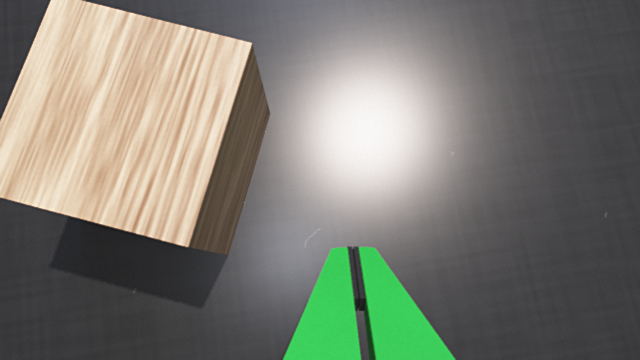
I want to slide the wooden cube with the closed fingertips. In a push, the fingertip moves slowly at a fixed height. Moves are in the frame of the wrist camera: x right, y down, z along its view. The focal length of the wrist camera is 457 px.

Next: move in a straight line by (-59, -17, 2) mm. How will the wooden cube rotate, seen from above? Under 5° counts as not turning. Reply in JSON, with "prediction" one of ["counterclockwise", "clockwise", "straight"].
{"prediction": "clockwise"}
